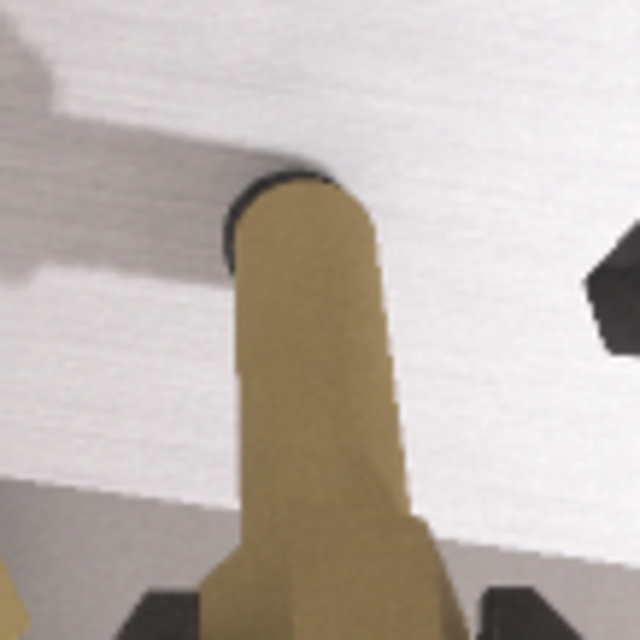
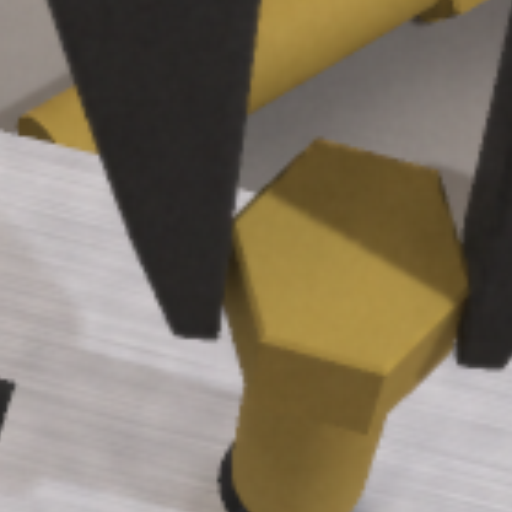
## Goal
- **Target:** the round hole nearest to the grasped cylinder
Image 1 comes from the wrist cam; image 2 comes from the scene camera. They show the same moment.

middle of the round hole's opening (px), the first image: (293, 240)
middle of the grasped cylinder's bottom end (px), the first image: (304, 244)
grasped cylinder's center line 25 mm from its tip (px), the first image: (316, 403)
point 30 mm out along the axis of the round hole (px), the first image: (308, 354)
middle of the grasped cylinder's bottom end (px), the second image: (299, 466)
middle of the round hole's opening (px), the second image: (287, 482)
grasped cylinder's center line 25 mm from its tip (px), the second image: (315, 398)
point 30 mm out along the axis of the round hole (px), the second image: (312, 330)
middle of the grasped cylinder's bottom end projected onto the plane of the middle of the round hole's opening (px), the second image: (297, 479)
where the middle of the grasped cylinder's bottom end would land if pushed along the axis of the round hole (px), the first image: (303, 235)
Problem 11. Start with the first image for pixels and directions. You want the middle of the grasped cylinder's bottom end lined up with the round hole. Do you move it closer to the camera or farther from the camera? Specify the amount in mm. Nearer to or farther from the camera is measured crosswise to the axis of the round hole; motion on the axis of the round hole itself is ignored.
0 mm
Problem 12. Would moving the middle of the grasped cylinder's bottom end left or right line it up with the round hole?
left
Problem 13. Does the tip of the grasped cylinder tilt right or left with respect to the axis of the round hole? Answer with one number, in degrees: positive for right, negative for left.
2
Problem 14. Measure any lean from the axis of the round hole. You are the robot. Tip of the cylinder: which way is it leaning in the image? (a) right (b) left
a
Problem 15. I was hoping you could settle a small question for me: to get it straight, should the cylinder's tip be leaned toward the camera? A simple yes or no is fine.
No
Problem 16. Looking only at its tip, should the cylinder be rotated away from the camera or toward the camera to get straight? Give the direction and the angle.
Away from the camera, 13°
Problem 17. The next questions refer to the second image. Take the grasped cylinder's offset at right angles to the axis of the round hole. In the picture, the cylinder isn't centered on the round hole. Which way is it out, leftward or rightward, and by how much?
Rightward, 1 mm
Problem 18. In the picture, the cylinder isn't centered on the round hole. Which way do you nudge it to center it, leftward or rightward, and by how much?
Leftward, 1 mm
